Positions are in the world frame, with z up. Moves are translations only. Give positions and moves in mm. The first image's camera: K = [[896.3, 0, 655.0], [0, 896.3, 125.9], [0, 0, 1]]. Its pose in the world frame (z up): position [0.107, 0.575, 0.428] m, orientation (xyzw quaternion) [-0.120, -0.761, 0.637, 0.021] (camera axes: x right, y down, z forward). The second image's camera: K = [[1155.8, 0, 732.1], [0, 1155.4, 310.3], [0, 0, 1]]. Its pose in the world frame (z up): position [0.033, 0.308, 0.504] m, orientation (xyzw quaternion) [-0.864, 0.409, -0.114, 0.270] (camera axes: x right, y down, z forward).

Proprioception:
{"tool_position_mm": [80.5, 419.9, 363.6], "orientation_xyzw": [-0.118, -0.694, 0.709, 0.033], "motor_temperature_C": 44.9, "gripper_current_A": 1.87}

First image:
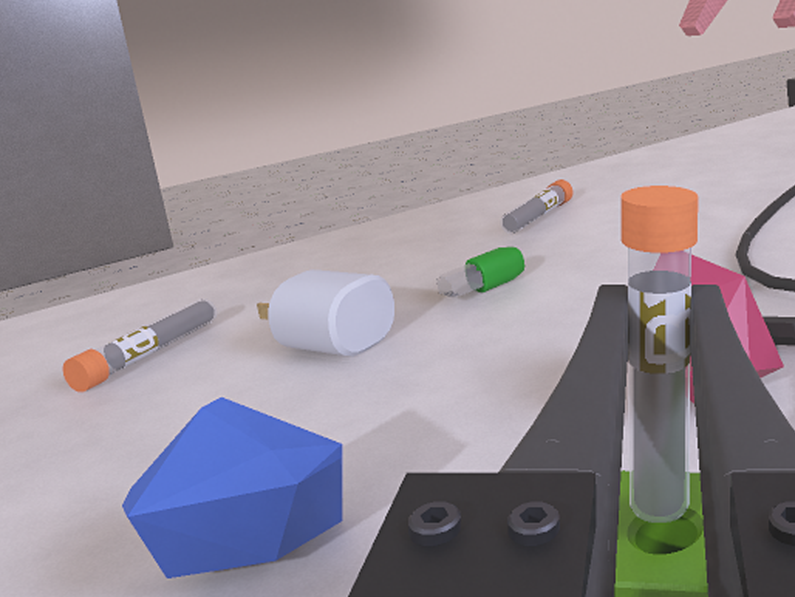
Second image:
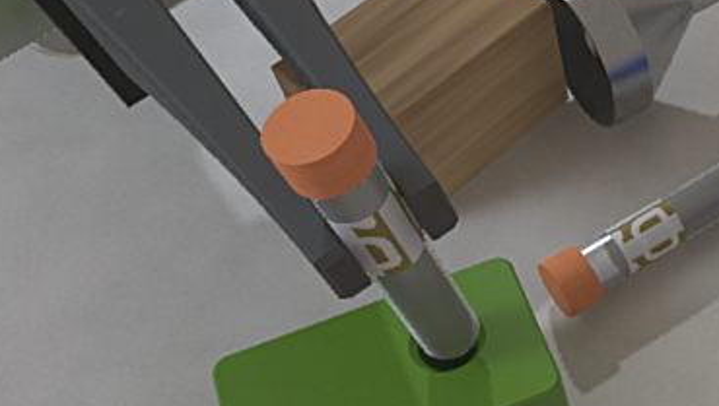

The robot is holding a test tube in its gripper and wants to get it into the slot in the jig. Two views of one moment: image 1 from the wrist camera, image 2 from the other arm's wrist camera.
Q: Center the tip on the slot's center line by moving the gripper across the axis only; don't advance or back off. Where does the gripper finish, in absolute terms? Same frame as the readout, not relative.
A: [80.2, 421.9, 363.6]
